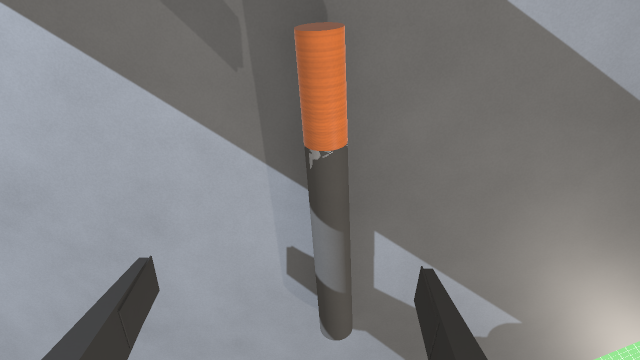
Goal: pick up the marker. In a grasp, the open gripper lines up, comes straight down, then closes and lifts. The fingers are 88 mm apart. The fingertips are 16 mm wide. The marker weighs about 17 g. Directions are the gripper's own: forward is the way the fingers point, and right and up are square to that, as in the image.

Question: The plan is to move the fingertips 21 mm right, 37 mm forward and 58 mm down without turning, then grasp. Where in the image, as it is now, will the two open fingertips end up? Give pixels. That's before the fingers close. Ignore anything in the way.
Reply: [247, 309] and [427, 316]

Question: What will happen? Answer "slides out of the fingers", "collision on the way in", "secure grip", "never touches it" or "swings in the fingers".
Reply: secure grip
